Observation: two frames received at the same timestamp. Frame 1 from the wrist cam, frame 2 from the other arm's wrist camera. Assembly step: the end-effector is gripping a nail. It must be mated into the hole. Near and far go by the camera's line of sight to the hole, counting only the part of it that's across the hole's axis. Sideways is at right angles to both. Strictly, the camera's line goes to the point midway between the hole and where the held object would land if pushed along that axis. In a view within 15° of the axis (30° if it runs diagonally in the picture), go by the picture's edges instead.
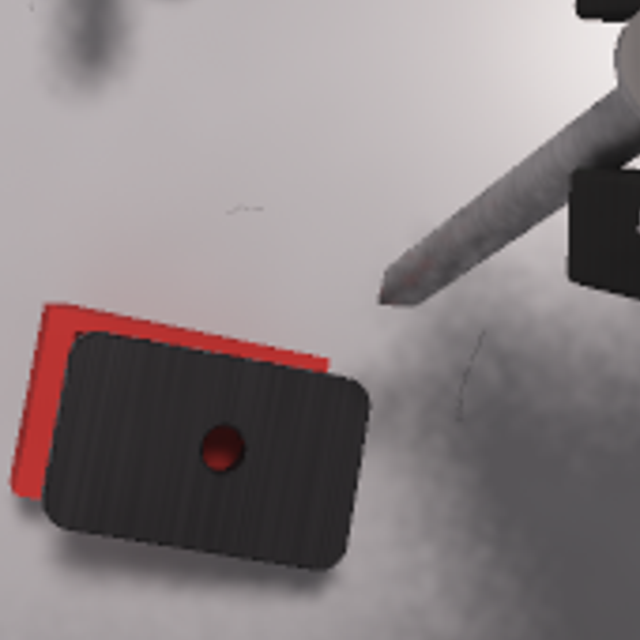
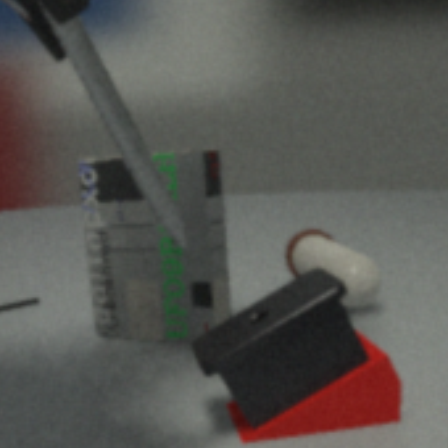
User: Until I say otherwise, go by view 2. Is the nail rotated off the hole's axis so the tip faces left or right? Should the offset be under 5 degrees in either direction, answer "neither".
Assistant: neither
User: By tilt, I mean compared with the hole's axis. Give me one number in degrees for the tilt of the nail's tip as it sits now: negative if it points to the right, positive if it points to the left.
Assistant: +3.0°
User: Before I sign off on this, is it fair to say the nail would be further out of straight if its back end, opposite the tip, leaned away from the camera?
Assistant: No
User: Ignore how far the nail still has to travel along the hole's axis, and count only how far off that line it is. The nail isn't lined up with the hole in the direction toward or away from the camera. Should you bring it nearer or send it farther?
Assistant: Farther
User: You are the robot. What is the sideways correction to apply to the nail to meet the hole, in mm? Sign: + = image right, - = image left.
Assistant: +6.9 mm
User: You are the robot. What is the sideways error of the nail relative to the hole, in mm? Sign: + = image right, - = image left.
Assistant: -6.9 mm
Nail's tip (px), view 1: (381, 301)
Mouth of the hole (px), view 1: (224, 450)
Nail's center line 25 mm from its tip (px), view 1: (462, 242)
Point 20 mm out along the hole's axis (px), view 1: (262, 478)
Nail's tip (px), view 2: (186, 249)
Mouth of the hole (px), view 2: (257, 317)
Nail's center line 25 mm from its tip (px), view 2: (138, 159)
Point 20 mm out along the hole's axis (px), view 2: (222, 257)
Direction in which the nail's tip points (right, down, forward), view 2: [0.37, 0.70, 0.61]
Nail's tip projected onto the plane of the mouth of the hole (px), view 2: (250, 358)
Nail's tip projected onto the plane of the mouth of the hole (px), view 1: (305, 286)
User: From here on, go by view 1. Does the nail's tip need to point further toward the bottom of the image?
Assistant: No
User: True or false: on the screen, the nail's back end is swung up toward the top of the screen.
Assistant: True
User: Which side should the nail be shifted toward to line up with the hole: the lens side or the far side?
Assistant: the lens side
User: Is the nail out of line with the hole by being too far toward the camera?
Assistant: No
